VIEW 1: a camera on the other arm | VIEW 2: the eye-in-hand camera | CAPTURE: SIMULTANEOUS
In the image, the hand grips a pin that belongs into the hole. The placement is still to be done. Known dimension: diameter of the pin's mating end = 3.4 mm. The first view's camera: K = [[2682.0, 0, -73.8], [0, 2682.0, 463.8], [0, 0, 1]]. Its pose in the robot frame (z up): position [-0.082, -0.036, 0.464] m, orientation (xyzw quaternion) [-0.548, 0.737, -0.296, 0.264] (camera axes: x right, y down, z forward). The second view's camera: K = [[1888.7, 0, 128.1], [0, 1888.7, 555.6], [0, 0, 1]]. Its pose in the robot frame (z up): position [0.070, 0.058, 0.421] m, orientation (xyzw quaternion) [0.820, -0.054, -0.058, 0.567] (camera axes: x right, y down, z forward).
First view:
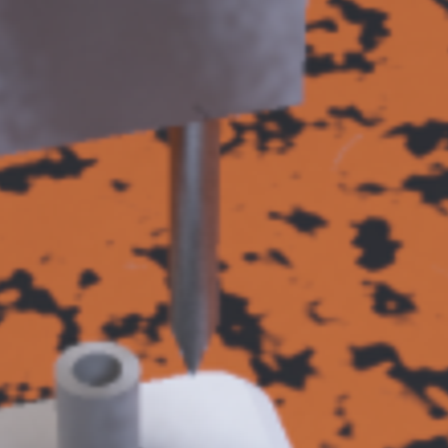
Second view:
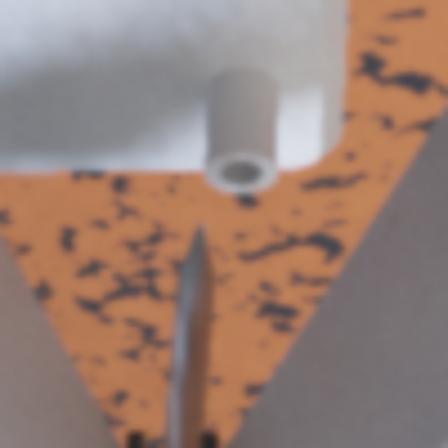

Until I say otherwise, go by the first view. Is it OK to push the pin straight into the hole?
No. Tilt the pin's rear end 3° away from the camera, pivoting on its leading end. Move the pin 6.7 mm left and 2.1 mm away from the camera. Then guide it straight in.
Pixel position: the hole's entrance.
(97, 369)
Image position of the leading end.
(192, 374)
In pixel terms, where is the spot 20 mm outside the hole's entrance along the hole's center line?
(90, 143)
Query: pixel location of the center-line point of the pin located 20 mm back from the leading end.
(194, 155)
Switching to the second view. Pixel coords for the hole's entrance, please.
(241, 173)
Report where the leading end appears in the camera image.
(200, 224)
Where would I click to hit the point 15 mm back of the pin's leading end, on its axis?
(188, 380)
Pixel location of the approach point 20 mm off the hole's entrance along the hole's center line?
(238, 391)
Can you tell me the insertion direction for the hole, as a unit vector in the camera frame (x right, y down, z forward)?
[0.03, -0.94, 0.35]
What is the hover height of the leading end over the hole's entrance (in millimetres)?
1.2 mm
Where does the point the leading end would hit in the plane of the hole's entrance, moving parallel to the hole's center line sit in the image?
(201, 211)
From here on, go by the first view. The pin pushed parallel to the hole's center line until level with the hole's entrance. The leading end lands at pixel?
(192, 387)
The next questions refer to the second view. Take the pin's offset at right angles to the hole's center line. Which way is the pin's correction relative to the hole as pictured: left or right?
Right
